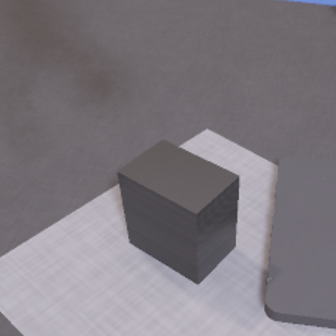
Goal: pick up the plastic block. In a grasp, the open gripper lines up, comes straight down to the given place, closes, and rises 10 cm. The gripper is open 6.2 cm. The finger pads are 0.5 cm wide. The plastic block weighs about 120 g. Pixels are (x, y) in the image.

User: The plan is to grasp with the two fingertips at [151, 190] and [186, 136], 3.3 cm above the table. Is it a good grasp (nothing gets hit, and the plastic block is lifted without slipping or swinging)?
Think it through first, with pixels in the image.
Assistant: Way in: a finger hits the plastic block at [150, 157].
Answer: No
